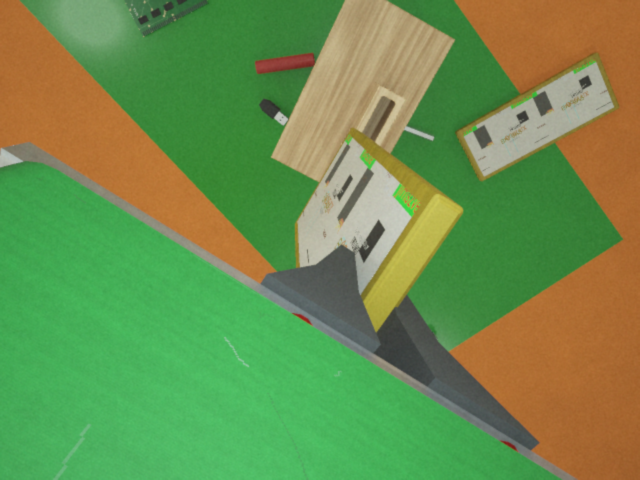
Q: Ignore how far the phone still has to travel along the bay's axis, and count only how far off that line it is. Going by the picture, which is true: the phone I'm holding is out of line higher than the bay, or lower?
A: lower
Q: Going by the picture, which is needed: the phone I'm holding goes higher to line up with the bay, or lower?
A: higher
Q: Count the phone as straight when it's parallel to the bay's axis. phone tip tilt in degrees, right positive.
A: -8
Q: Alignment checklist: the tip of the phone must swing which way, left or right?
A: right
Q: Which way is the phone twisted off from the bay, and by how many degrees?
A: Clockwise, 3°
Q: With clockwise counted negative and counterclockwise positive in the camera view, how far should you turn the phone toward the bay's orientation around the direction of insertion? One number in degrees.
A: +3°
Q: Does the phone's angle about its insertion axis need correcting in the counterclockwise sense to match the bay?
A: Yes.
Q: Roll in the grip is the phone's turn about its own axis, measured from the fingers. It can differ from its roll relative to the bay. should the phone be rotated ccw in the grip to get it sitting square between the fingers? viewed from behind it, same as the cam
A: no
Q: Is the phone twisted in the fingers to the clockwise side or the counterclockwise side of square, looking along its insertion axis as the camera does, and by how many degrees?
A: the counterclockwise side, 3 degrees
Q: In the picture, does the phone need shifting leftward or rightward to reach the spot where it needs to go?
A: It needs shifting rightward.
